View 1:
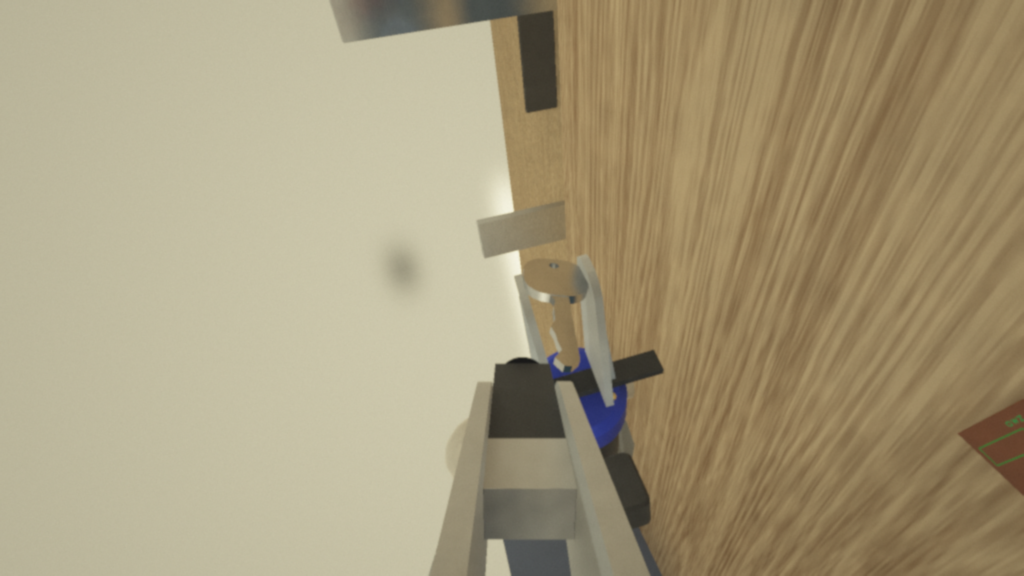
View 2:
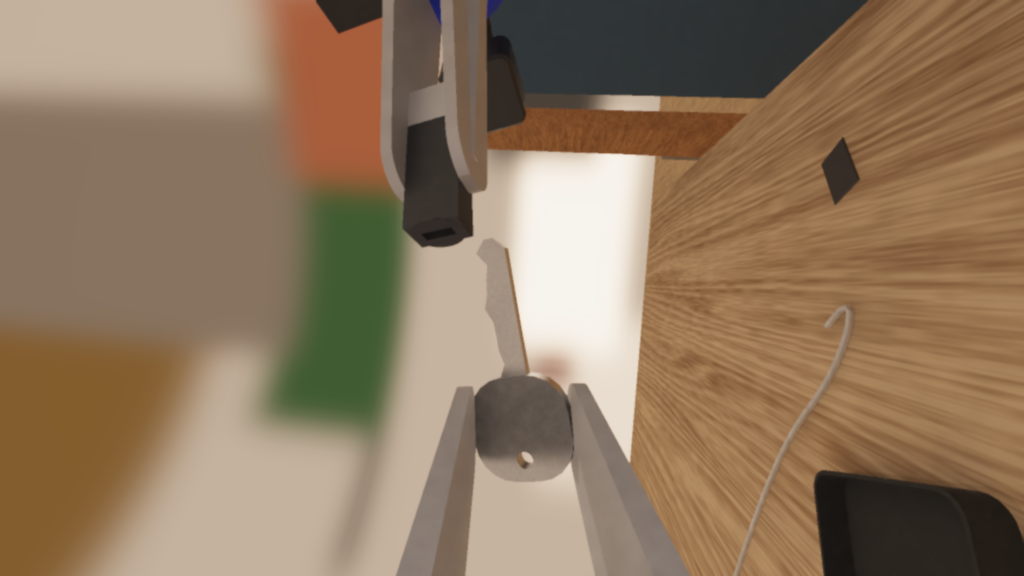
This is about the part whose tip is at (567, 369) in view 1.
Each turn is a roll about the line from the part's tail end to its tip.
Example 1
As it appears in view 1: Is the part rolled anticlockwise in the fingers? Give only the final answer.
no
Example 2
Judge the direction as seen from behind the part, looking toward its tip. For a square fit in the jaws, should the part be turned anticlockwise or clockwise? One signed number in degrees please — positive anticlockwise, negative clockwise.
-21
